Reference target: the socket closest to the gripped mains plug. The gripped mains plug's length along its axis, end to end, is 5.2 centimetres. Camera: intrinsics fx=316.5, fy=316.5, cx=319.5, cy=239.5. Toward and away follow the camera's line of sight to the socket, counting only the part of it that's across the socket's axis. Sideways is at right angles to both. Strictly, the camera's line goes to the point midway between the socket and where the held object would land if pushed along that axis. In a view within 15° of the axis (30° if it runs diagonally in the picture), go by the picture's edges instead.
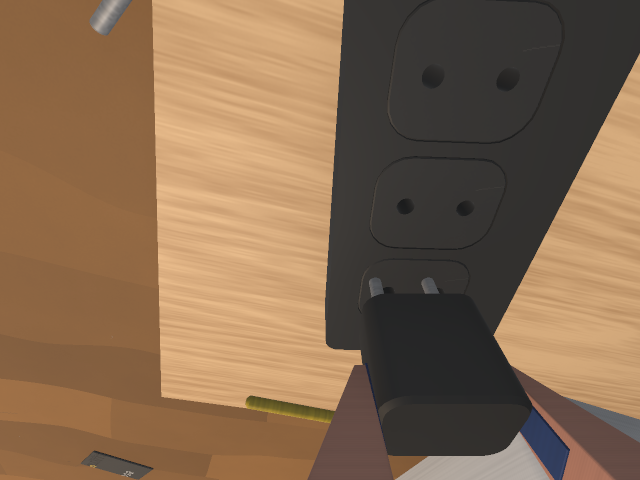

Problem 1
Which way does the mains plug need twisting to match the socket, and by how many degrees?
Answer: Clockwise, 2.1°
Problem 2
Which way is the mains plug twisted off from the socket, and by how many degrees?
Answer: Counterclockwise, 2.1°
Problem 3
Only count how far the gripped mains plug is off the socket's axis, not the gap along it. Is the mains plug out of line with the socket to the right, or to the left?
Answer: left
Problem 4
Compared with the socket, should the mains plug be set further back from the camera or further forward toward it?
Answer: Further back
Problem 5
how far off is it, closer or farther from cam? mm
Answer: closer, 9 mm
